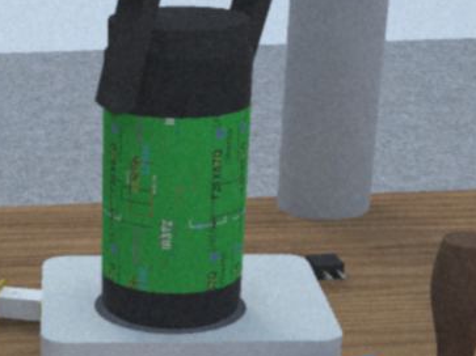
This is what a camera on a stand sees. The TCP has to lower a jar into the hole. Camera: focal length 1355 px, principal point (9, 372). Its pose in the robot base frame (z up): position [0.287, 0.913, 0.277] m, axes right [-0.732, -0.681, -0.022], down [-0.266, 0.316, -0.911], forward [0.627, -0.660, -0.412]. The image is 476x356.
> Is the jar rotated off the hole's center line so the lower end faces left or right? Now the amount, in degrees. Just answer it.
0°
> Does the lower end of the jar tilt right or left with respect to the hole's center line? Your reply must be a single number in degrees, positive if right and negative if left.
0
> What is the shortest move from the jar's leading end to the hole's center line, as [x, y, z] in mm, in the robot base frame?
[0.0, 0.4, 0.0]
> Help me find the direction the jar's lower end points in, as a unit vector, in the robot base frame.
[0.00, 0.00, -1.00]
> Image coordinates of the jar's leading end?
(170, 304)
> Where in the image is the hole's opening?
(169, 305)
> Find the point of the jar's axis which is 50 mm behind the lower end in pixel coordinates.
(173, 200)
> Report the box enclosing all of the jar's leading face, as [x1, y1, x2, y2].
[106, 282, 235, 328]
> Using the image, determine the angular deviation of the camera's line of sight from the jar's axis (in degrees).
69°
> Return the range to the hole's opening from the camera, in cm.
63.0 cm
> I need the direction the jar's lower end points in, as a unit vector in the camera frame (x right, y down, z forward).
[0.02, 0.91, 0.41]
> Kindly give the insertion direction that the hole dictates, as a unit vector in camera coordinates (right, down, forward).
[0.02, 0.91, 0.41]
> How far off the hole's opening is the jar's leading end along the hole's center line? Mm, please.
0 mm
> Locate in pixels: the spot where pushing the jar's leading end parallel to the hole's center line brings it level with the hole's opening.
(170, 304)
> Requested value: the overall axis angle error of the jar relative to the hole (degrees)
0°
